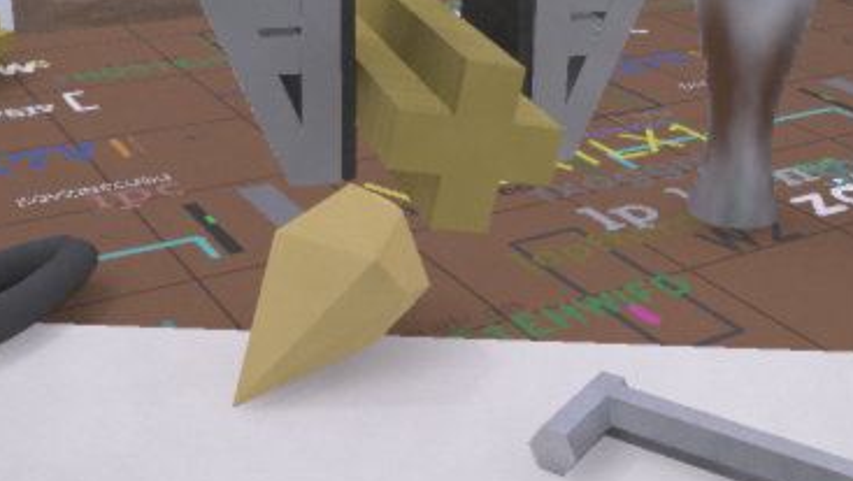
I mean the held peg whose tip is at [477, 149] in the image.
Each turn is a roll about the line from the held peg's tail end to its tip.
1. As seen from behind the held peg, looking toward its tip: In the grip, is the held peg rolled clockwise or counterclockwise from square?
counterclockwise
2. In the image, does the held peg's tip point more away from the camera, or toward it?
toward
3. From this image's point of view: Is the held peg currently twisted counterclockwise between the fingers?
no
